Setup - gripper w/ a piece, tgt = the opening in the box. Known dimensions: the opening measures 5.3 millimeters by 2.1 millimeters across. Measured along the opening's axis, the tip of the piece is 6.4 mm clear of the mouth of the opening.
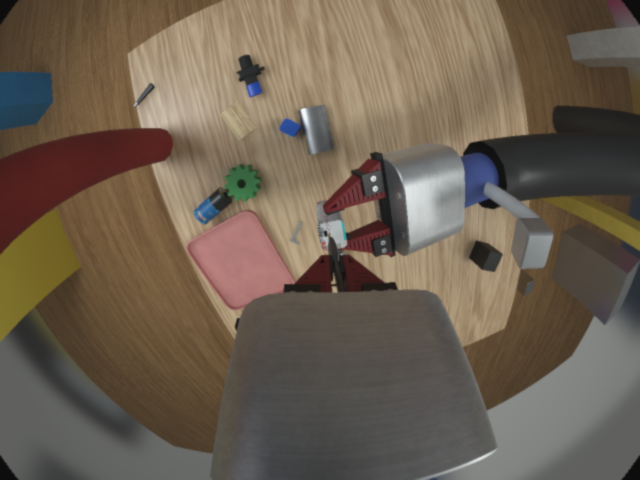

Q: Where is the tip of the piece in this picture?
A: [329, 235]

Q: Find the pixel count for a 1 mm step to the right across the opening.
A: 1.4

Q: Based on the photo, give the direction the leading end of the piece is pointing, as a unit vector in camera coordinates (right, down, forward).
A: [-0.08, -0.53, 0.85]

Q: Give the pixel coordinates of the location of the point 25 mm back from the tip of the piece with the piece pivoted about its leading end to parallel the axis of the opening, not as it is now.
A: [331, 254]

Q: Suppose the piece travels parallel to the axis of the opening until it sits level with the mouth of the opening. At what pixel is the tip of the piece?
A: [328, 231]

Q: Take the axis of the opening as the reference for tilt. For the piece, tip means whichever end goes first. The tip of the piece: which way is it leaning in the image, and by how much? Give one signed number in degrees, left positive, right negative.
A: 2.2°

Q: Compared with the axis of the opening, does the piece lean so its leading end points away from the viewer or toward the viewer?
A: toward

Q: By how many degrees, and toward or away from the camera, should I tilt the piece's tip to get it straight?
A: 3.7 degrees, away from the camera.

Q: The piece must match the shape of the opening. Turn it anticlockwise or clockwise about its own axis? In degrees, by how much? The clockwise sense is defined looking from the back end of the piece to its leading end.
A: Hard to tell from this view: somewhere between 24.0 degrees clockwise and 17.0 degrees anticlockwise. A closer look or another angle would help.

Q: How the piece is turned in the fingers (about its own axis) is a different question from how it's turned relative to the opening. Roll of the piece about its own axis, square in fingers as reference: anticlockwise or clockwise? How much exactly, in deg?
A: Hard to tell from this view: probably between 34.0 degrees clockwise and 8.0 degrees anticlockwise. A closer look or another angle would help.

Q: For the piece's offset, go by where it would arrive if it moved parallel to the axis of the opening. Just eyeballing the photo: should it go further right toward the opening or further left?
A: It should go further left.

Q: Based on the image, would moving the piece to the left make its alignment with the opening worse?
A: No

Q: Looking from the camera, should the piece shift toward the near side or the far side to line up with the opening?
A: Far side
